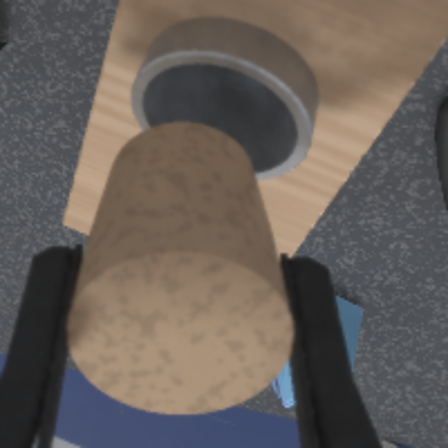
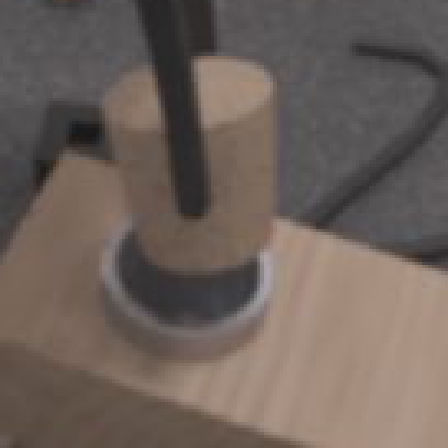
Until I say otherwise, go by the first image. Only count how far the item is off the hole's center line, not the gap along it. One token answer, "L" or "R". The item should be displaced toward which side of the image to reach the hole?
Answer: R
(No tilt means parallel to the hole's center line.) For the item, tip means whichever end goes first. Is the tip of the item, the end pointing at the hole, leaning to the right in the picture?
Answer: No
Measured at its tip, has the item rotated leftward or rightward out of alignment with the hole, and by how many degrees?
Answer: Leftward, 12.4°
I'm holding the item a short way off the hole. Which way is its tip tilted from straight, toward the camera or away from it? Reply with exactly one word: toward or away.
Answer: away
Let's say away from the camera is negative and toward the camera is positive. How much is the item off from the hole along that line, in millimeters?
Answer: -2.7 mm
